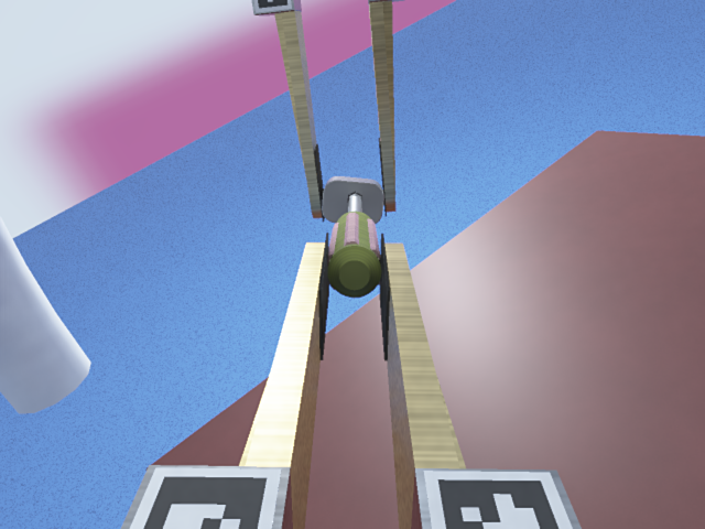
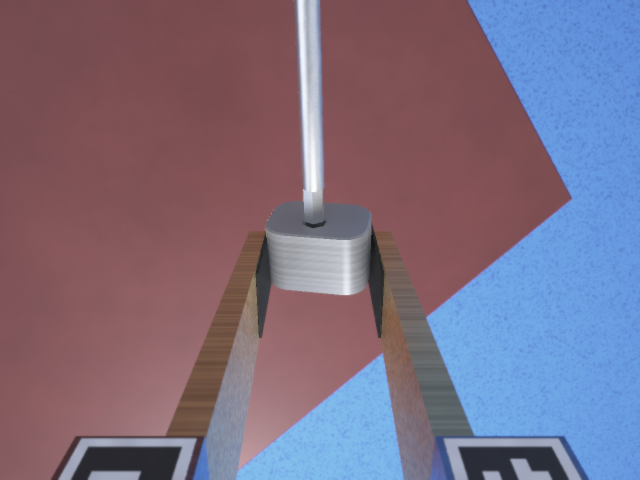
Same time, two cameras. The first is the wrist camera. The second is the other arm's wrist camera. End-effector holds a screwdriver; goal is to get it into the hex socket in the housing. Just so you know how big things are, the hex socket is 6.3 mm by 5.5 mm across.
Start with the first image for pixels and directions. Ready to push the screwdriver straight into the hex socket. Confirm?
Not yet. Turn the screwdriver 5 deg clockwise, as seen from its rear end. Then guide it straight in.
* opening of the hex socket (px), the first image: (354, 199)
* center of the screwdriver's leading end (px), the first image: (355, 199)
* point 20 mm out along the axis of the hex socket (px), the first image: (354, 205)
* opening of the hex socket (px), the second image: (315, 221)
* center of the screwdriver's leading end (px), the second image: (314, 220)
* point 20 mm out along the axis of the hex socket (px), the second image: (312, 152)
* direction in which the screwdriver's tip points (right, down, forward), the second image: [0.03, 0.86, 0.51]
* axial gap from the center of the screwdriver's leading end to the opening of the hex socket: 0 mm
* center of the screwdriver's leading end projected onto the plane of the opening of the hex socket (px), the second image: (314, 221)
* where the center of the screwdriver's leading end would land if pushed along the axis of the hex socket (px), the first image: (355, 199)
